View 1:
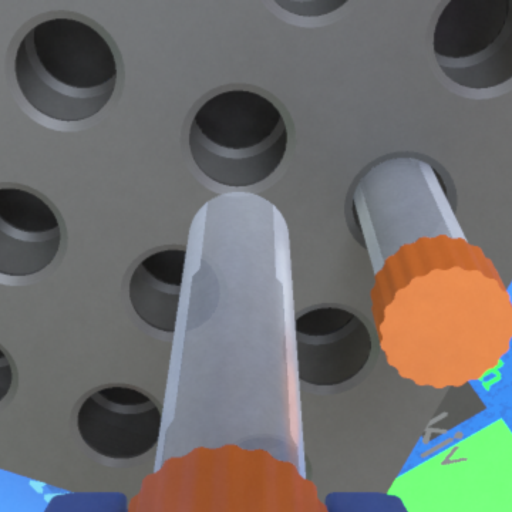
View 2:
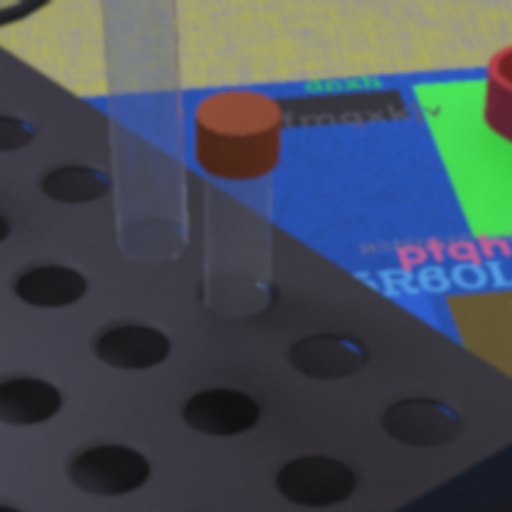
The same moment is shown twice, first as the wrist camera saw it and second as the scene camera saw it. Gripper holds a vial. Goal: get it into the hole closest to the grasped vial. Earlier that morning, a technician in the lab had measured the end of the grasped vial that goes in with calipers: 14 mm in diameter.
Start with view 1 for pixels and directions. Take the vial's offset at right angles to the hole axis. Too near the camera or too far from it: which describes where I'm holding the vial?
Too far from it.
